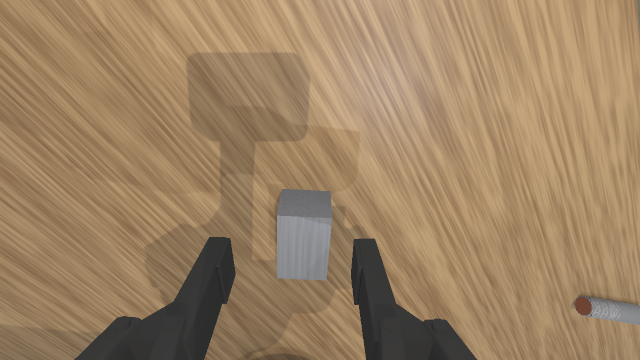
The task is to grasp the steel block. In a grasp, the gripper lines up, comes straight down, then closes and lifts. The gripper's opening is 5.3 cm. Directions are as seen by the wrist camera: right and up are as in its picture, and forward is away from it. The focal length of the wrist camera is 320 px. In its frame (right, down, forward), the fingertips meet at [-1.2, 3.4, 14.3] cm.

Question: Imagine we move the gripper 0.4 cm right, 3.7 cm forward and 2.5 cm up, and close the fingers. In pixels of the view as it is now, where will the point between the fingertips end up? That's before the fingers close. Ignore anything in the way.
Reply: [306, 196]

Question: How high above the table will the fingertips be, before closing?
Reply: 1.6 cm

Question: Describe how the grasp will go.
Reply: It's held firmly, and lifts cleanly.
